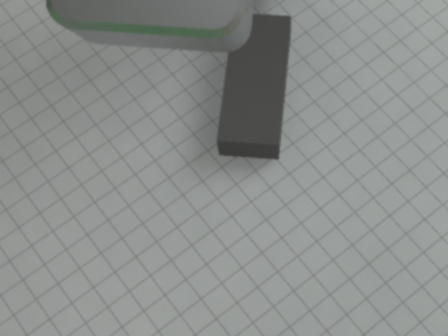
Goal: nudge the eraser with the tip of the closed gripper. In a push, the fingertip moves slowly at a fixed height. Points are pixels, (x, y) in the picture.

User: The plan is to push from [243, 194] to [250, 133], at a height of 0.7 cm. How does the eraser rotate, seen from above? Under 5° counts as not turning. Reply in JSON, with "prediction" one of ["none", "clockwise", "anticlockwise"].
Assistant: {"prediction": "none"}
